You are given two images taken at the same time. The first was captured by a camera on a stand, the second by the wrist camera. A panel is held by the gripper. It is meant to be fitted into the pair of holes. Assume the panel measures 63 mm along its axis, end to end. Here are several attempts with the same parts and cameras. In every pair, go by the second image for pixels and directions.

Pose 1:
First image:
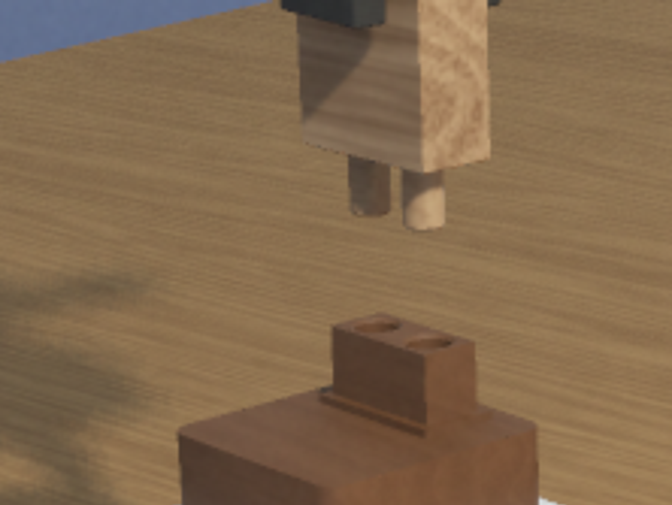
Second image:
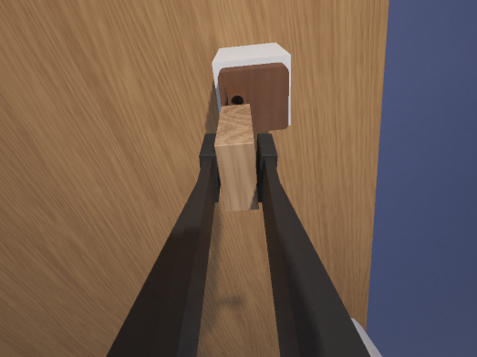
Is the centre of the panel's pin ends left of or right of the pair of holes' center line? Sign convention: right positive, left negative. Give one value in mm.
0.3
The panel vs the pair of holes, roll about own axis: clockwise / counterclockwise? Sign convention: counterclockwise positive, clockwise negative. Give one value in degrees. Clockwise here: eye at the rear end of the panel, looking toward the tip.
0
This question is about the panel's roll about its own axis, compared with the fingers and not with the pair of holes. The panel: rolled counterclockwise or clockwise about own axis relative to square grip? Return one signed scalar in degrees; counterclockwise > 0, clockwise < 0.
6
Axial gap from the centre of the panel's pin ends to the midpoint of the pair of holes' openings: 23.0 mm

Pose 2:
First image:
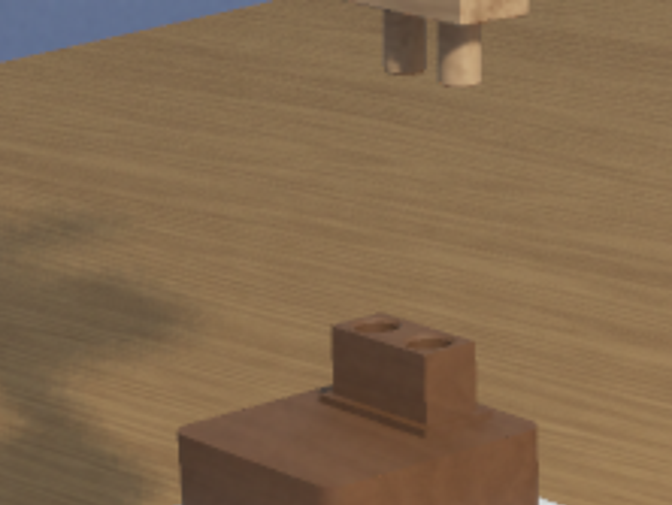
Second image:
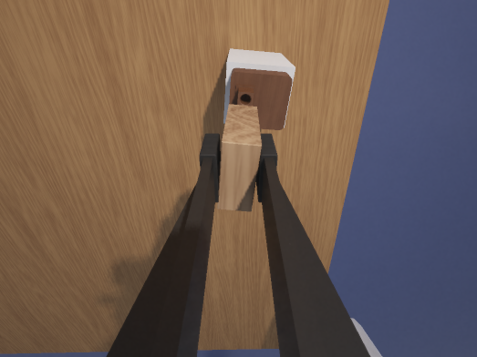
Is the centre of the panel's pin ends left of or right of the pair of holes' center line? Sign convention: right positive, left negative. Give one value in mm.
-3.6
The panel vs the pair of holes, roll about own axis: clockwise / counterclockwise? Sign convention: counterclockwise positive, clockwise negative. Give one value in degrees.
0
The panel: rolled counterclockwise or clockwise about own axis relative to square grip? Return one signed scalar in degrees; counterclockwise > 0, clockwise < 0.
-5
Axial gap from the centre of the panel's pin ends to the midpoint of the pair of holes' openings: 50.8 mm

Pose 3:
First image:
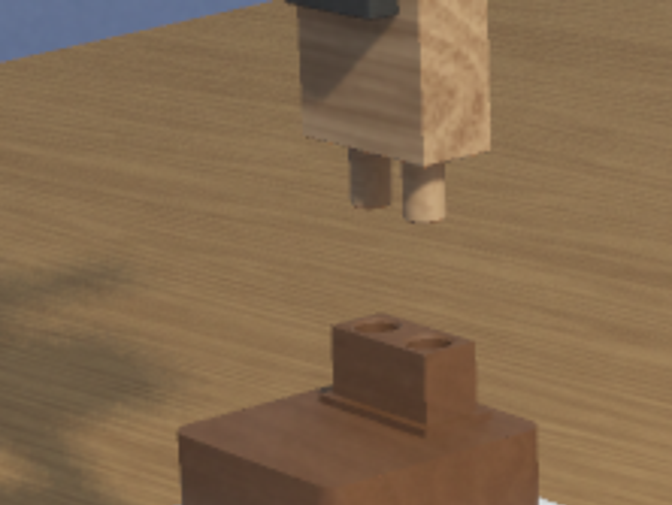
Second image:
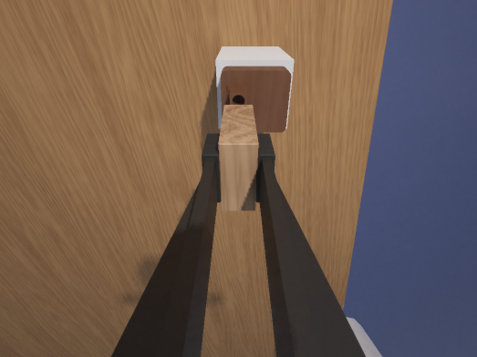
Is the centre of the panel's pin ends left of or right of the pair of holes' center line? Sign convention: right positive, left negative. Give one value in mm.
0.0
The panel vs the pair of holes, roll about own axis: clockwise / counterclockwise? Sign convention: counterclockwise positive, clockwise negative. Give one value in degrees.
0
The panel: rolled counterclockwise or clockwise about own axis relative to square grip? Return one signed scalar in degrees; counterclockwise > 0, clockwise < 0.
0
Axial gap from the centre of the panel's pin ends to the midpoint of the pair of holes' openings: 24.4 mm

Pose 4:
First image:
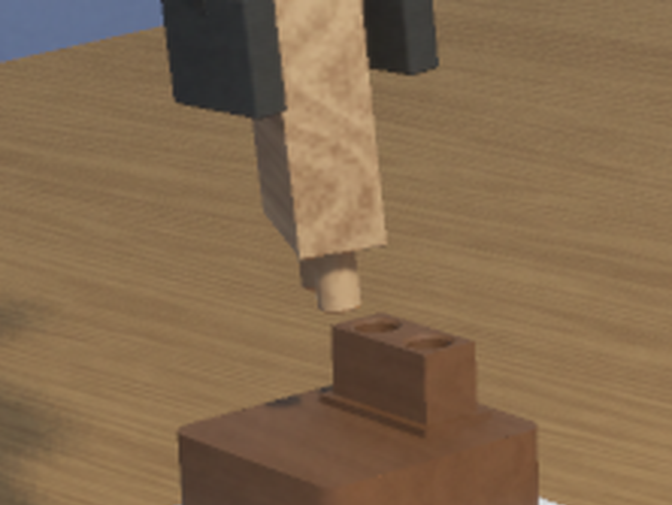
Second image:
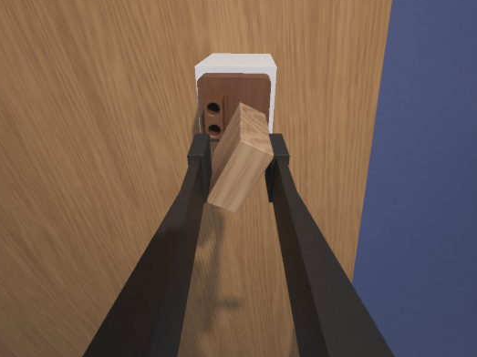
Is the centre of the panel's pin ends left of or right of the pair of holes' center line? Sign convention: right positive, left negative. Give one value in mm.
17.3
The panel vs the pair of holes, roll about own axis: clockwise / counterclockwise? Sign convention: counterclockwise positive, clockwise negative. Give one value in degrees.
-27
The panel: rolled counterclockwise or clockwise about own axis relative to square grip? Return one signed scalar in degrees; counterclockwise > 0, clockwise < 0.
-27
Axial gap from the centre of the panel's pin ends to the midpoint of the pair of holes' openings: 11.5 mm
